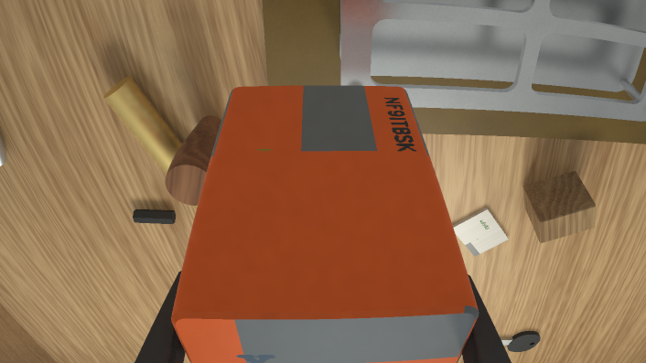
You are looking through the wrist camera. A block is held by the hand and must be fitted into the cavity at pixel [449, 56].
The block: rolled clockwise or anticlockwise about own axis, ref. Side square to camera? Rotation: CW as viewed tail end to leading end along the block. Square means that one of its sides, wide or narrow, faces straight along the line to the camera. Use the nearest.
clockwise
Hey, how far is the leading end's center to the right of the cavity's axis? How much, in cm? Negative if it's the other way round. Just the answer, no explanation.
-4.70
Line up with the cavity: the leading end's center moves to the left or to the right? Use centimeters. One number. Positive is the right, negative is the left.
+4.70
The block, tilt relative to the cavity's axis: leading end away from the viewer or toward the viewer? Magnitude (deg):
toward, 1 degree
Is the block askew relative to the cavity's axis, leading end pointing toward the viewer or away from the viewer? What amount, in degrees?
toward, 1 degree
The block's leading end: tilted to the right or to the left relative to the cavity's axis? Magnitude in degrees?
left, 2 degrees
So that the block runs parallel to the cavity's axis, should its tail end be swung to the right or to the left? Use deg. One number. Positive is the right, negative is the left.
-2
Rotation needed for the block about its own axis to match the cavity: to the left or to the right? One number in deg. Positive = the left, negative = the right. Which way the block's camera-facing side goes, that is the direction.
+1
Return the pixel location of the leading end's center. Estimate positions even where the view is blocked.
(318, 118)
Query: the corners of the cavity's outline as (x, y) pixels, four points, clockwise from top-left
(372, 18), (529, 29), (515, 93), (369, 87)
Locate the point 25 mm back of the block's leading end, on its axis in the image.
(319, 166)
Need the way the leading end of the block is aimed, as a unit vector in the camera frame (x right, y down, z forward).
[-0.06, -0.67, 0.74]
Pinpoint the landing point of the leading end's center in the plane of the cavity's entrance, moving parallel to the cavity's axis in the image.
(320, 78)
